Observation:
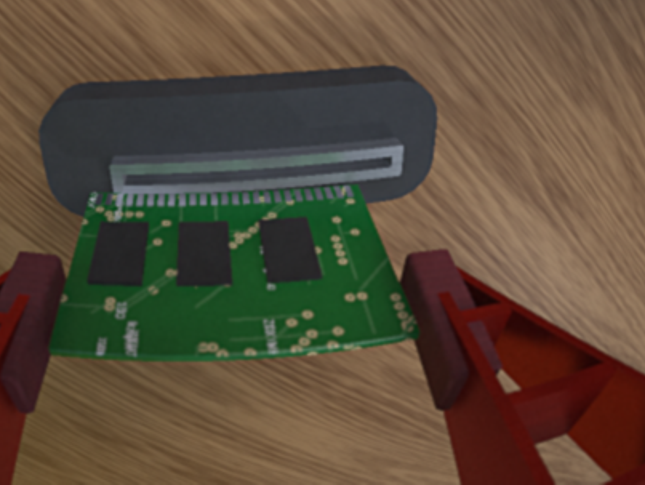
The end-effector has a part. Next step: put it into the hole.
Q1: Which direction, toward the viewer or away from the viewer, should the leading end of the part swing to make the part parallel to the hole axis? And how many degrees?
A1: away, 5°
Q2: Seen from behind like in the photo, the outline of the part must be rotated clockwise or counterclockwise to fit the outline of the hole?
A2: counterclockwise
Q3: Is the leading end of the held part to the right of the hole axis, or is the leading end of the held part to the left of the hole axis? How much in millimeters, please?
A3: left, 6.9 mm
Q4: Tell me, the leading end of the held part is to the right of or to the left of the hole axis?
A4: left
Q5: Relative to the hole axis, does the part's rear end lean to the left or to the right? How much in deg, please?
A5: right, 1°
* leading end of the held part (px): (225,194)
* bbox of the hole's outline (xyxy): [121, 156, 392, 185]
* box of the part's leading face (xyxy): [94, 184, 354, 198]
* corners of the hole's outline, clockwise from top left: (121,174), (392,156), (391,167), (123,185)
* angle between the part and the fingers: 3°
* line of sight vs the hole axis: 31°
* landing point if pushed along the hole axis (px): (225,190)
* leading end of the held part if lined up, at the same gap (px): (260,178)
